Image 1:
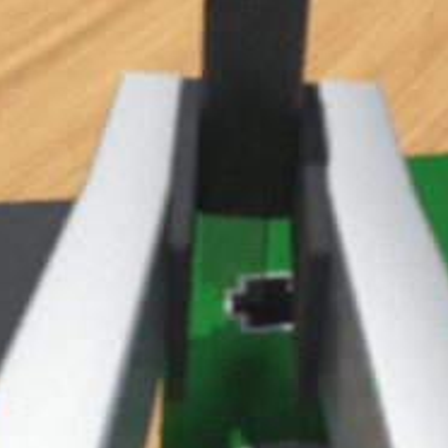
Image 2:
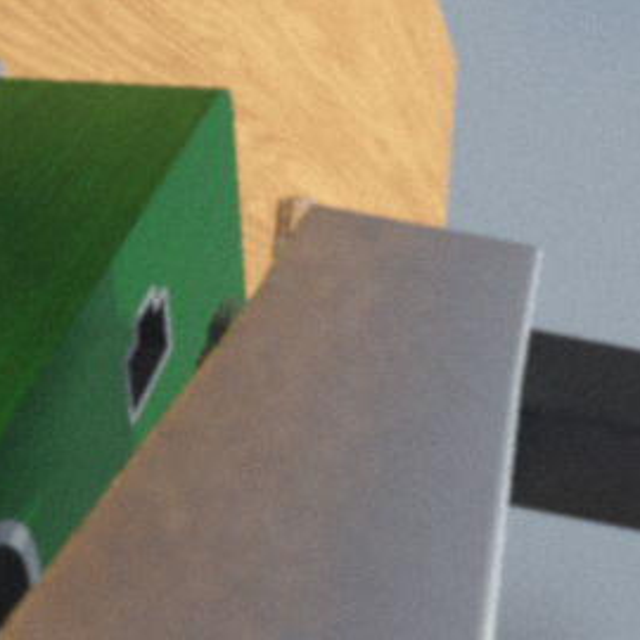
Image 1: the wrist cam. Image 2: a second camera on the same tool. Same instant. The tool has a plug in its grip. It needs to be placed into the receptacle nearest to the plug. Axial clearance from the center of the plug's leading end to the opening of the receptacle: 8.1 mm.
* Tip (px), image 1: [240, 276]
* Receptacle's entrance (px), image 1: [268, 301]
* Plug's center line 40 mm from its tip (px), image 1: [253, 28]
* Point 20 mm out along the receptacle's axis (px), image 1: [257, 187]
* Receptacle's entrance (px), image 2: [148, 353]
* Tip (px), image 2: [212, 354]
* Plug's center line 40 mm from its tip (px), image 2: [600, 430]
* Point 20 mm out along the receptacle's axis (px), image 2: [337, 363]
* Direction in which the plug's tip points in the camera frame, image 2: [-0.98, -0.19, 0.01]
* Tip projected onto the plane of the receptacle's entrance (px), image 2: [132, 350]
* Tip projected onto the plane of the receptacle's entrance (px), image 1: [245, 321]
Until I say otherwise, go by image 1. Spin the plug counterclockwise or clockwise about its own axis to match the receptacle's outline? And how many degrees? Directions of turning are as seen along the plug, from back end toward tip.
Counterclockwise, 2°
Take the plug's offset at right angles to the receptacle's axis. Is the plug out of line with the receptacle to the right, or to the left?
left
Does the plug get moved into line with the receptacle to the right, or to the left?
right
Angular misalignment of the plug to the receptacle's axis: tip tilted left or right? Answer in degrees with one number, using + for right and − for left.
-7
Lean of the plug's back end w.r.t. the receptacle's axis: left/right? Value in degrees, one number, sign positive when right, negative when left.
+7
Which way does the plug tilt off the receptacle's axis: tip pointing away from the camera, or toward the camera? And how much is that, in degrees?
Away, 3°
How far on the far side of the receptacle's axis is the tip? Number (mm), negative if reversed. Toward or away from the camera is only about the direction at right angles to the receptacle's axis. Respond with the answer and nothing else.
-4.2
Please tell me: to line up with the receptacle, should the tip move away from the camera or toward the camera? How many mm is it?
Away, 4.2 mm
